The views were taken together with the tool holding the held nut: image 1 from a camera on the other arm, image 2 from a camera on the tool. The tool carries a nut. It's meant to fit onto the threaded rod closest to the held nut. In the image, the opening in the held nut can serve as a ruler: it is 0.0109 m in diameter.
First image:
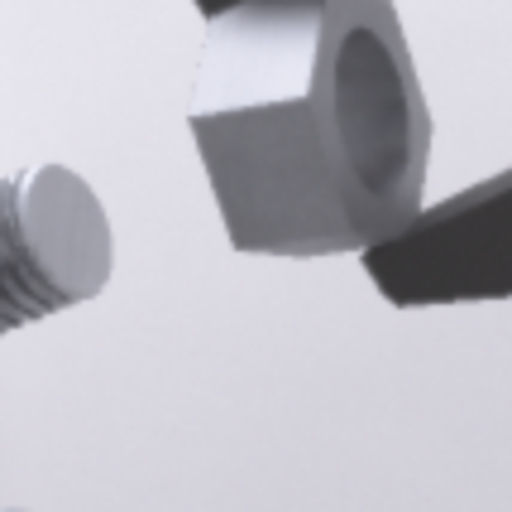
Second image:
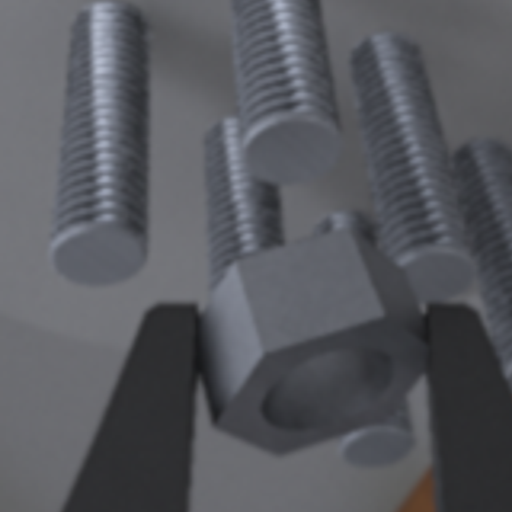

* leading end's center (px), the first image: x=256, y=132
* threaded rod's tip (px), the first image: x=70, y=227
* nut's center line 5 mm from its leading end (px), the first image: x=324, y=120
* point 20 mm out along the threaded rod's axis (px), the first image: x=313, y=124
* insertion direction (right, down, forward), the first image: [-0.85, 0.37, 0.37]
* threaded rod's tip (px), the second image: x=292, y=153
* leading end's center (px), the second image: x=297, y=297
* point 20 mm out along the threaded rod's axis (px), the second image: x=314, y=342
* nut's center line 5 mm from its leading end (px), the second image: x=315, y=350
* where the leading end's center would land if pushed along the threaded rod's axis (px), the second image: x=282, y=151
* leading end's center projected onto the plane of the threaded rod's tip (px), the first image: x=66, y=213

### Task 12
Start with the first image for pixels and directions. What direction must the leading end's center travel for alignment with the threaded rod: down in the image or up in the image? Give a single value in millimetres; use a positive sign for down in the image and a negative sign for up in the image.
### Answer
1.0

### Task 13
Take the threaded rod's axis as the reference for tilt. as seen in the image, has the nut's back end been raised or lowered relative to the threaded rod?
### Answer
it's been lowered.

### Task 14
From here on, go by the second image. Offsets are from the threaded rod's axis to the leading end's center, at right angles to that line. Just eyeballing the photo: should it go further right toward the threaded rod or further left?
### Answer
It should go further right.

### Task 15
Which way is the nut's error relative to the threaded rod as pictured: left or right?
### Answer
Left
